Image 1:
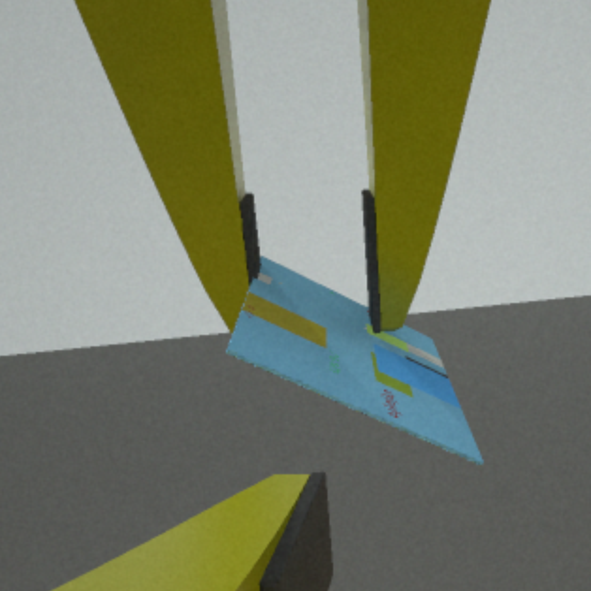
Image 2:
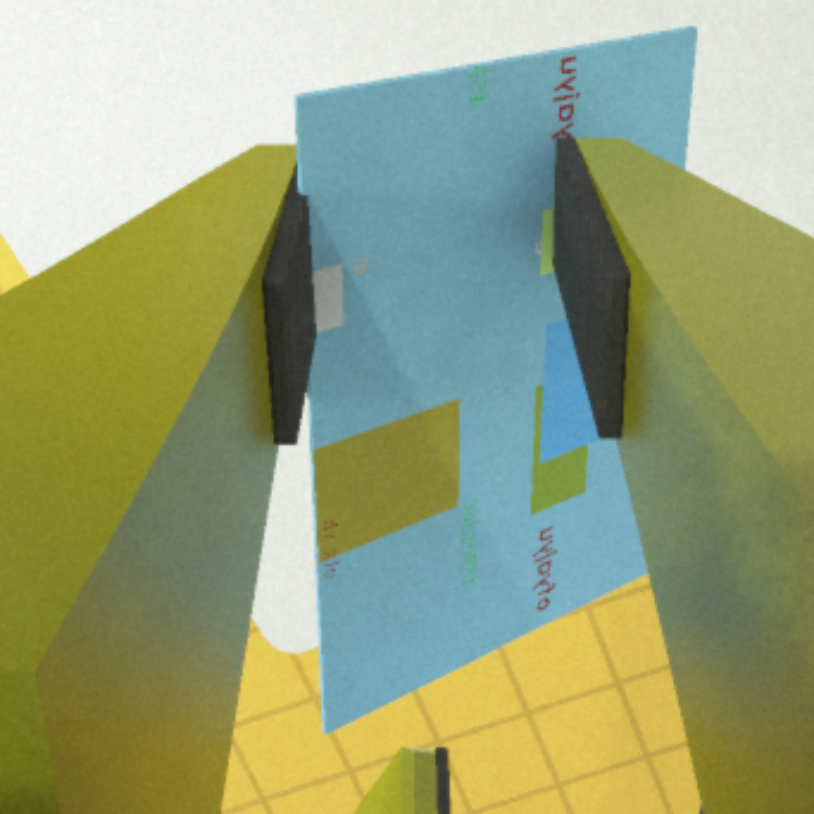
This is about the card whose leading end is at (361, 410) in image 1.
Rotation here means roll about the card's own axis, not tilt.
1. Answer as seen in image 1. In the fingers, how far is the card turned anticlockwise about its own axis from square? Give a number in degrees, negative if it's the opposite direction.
-30
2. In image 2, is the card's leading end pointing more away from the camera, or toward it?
Away
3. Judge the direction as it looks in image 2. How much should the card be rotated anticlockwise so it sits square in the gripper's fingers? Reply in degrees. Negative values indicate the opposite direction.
-30
